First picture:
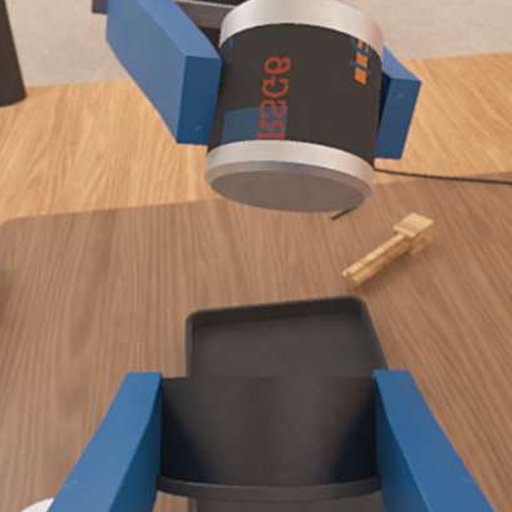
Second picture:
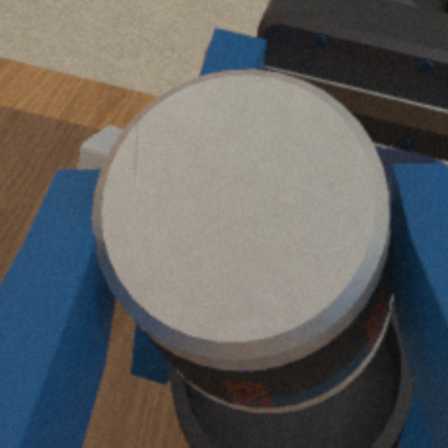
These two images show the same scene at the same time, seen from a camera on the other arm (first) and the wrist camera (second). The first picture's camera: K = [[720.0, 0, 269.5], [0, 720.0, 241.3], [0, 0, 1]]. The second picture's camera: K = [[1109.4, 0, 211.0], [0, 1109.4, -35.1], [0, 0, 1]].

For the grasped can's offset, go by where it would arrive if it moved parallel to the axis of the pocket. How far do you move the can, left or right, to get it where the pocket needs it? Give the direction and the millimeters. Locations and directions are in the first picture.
5.0 mm left
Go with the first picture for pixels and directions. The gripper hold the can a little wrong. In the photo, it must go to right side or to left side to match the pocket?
Left side
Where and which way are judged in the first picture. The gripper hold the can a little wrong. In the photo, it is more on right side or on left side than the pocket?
Right side
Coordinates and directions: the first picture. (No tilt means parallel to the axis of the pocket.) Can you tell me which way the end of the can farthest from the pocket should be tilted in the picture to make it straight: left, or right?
Left
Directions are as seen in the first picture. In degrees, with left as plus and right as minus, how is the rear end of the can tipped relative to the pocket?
-5.5°
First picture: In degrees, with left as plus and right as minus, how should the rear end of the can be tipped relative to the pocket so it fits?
+5.5°
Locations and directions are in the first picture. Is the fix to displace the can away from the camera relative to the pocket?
Yes
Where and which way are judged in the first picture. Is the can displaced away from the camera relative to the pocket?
No
